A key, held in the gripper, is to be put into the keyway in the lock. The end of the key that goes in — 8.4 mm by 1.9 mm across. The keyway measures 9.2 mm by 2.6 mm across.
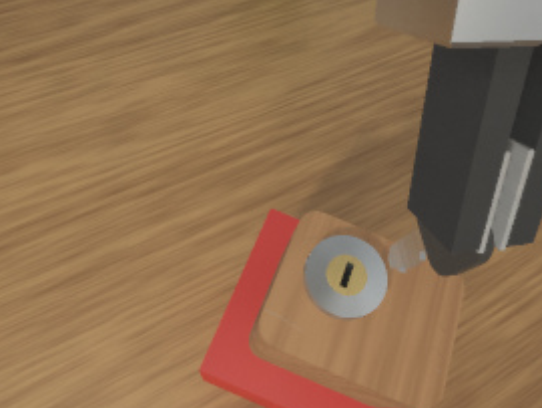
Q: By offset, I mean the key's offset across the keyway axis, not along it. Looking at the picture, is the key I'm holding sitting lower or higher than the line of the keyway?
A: lower
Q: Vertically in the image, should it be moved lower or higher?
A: Higher
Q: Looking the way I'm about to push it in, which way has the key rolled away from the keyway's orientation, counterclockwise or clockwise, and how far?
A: Counterclockwise, 31°.
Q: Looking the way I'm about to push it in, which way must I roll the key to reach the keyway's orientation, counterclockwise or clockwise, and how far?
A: Clockwise, 31°.
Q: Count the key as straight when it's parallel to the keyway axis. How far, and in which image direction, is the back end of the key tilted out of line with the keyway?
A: 5° to the right
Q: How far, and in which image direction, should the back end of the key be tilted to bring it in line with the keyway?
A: 5° to the left
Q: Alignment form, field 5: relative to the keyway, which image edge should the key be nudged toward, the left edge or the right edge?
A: Left edge
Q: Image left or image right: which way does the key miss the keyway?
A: Image right
